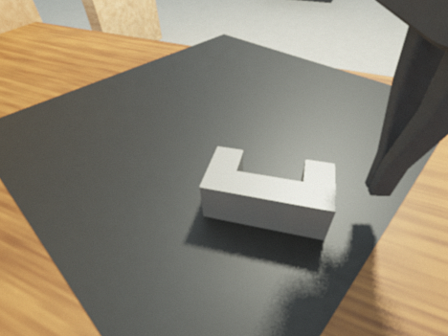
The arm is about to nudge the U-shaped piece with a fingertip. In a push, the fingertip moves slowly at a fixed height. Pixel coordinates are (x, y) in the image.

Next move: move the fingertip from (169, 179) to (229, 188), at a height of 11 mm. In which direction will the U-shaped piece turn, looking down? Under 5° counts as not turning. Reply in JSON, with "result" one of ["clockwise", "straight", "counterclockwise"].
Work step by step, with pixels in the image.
In the image, it goes mostly right.
The center of mass is at (267, 194). Projected to the push's height, it's at (266, 198).
The push's line passes through the center of mass.
Pushing right, through the center of mass, slides it with almost no turn.
Answer: {"result": "straight"}
